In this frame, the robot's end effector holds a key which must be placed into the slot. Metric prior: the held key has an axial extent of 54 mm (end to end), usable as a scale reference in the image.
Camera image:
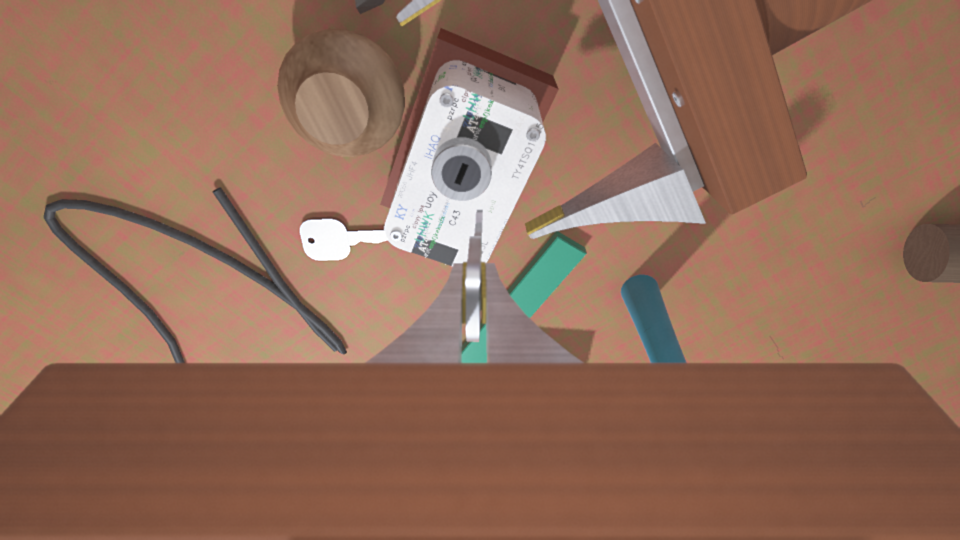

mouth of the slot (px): (461, 174)
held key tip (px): (479, 212)
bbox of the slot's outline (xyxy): [454, 162, 468, 185]
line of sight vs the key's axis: 27 degrees
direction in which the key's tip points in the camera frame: [0.04, -0.53, 0.84]
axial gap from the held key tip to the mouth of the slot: 23 mm
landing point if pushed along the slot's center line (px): (480, 182)

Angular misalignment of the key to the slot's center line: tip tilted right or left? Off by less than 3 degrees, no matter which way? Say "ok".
ok

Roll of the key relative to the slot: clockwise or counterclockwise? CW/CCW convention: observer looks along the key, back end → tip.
counterclockwise

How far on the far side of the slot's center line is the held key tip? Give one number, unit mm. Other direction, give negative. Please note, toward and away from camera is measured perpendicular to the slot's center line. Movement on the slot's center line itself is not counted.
3

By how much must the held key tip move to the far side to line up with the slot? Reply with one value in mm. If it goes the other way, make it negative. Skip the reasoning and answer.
-3
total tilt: 1 degree
